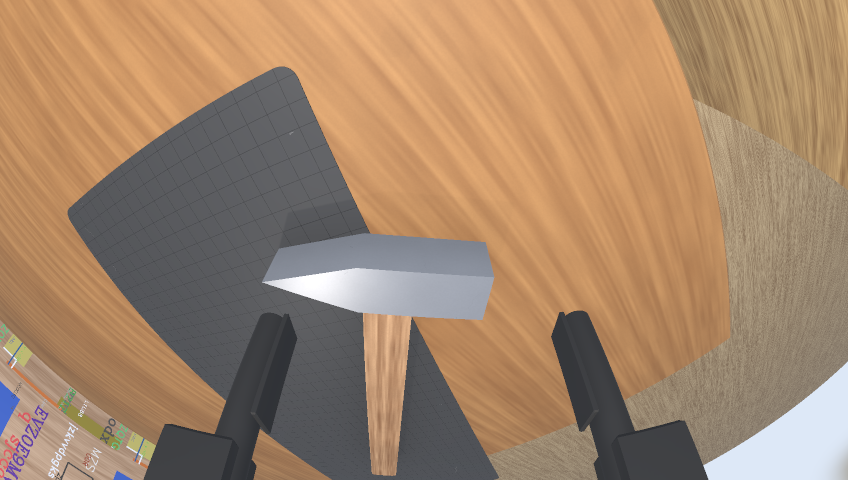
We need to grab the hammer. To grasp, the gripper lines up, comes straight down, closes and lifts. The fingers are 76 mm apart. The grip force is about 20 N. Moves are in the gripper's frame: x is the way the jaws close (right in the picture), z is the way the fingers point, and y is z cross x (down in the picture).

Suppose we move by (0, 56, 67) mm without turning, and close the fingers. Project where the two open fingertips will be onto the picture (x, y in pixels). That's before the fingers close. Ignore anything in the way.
(351, 303) and (496, 302)

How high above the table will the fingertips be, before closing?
12 mm

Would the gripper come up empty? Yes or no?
No
